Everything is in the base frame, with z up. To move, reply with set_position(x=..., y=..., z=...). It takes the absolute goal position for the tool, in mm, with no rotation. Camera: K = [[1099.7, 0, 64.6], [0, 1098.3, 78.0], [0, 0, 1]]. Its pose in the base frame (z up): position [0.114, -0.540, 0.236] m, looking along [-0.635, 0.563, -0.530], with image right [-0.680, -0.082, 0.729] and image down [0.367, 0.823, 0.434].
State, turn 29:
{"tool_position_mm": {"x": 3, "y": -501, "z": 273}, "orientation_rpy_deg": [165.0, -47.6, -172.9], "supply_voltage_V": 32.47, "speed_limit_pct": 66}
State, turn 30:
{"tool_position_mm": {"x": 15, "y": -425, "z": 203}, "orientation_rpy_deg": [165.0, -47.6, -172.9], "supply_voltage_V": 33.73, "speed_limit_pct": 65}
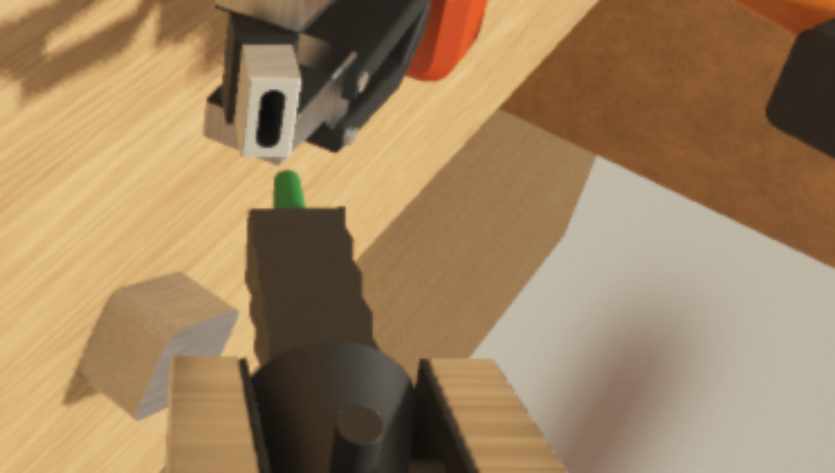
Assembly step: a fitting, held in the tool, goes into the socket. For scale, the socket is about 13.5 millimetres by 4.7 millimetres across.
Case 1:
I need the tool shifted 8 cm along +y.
set_position(x=15, y=-345, z=203)
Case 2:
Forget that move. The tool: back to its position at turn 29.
set_position(x=3, y=-501, z=273)
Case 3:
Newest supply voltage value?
33.73 V
